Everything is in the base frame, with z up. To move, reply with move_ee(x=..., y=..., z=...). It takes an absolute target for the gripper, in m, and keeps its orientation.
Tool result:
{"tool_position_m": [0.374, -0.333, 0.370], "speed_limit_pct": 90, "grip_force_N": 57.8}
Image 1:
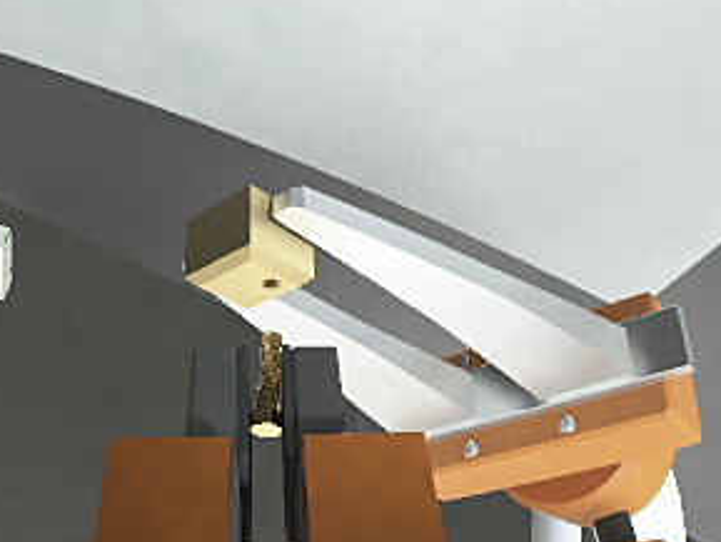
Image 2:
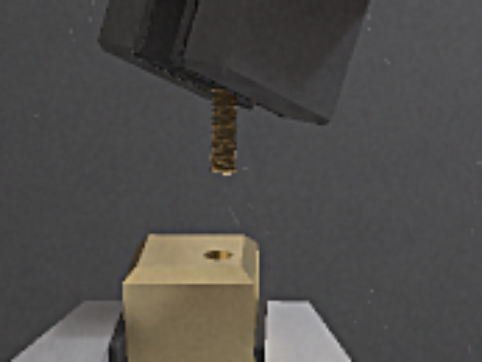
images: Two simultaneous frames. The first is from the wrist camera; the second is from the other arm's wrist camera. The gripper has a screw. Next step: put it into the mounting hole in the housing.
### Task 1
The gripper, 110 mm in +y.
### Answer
move_ee(x=0.374, y=-0.223, z=0.370)
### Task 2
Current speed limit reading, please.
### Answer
90%
